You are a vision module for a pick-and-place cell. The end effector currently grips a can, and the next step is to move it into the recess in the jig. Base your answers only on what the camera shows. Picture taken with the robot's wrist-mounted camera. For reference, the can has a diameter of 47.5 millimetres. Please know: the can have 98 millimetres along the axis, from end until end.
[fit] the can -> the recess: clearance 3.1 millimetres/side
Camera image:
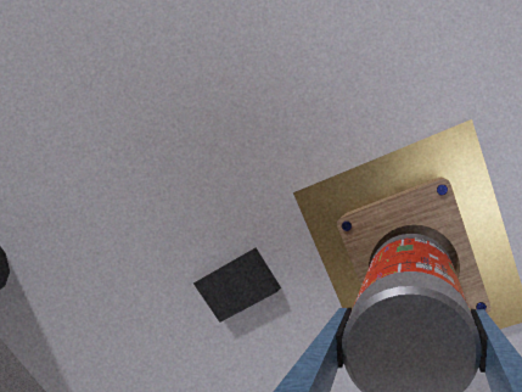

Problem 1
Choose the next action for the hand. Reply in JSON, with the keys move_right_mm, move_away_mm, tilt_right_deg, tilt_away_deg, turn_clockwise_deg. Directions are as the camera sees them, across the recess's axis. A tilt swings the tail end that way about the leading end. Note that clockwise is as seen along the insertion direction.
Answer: {"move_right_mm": 1.5, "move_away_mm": -0.3, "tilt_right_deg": 0, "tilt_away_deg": 0, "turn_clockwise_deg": 0}

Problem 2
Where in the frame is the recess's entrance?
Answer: (413, 270)

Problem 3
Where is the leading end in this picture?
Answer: (411, 273)

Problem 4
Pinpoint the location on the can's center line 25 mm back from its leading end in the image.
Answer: (410, 287)

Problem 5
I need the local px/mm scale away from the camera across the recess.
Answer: 1.6

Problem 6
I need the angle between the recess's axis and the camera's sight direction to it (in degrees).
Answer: 16

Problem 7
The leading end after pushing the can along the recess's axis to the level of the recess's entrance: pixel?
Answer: (411, 270)

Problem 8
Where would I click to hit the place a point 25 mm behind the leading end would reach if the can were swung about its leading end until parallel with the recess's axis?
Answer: (411, 287)

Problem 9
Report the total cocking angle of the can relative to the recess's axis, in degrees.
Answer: 0

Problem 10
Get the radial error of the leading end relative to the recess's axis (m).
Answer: 0.0016
